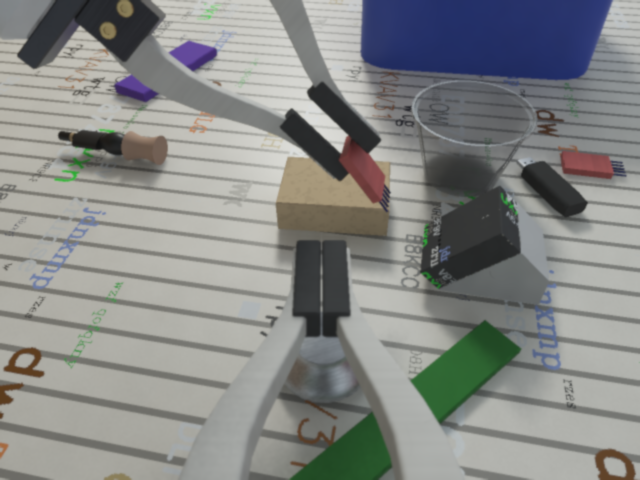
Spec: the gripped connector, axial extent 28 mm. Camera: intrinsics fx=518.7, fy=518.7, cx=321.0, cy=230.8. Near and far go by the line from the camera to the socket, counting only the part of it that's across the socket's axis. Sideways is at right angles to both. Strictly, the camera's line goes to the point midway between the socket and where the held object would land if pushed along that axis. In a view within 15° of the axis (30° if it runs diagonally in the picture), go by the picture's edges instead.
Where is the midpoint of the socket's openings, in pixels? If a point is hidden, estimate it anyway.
(439, 240)
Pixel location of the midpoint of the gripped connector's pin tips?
(388, 202)
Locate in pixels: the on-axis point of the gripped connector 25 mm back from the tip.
(351, 152)
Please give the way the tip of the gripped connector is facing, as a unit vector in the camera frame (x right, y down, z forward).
[0.58, 0.66, 0.49]
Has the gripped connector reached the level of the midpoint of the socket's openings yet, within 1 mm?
No
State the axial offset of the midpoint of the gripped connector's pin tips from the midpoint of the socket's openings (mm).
25.7 mm
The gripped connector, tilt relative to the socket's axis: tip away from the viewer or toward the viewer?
Away
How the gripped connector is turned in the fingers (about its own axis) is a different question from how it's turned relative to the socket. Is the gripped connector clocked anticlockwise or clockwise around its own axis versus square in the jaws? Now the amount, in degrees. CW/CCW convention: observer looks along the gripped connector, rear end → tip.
Clockwise, 25°
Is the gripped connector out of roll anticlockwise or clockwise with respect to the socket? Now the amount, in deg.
Anticlockwise, 1°
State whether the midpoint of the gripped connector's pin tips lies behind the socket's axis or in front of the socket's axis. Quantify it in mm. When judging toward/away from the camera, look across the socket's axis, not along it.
Behind, 1.6 mm
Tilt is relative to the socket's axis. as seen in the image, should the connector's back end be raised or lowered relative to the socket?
it should be lowered.
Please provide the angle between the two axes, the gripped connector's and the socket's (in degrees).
11°
